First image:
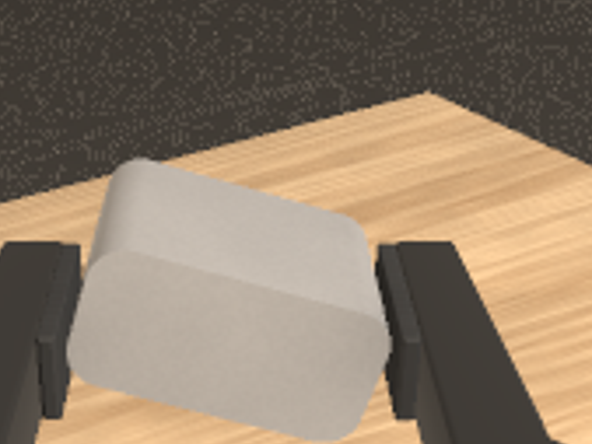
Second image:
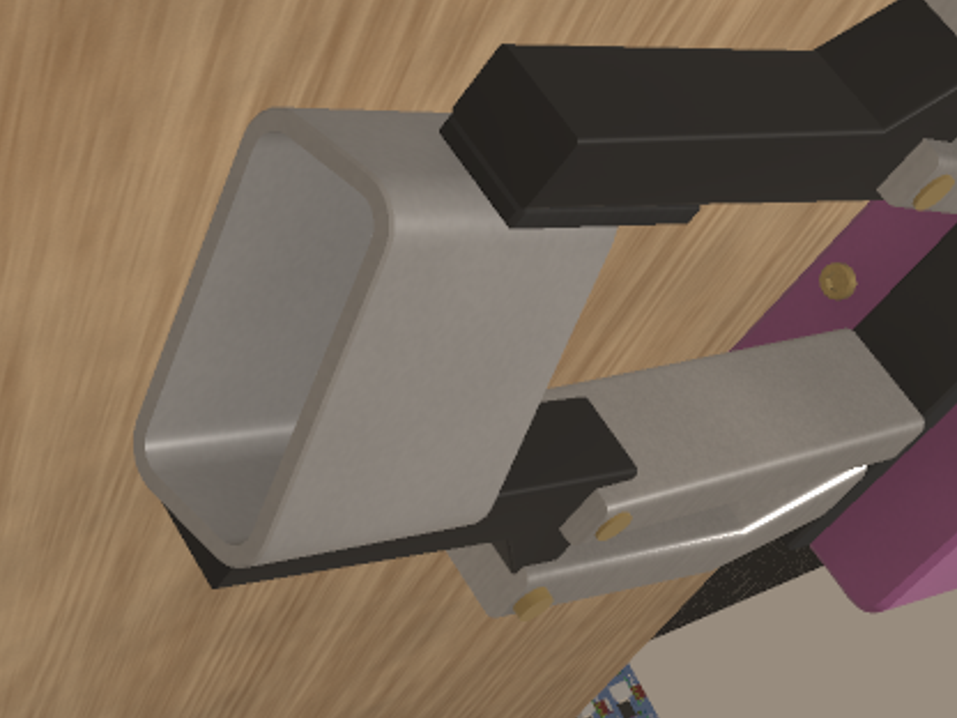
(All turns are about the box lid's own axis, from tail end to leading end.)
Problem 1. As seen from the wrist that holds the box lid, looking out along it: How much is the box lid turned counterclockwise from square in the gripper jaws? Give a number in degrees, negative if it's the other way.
-17
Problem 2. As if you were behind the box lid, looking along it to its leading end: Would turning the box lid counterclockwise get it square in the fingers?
Yes
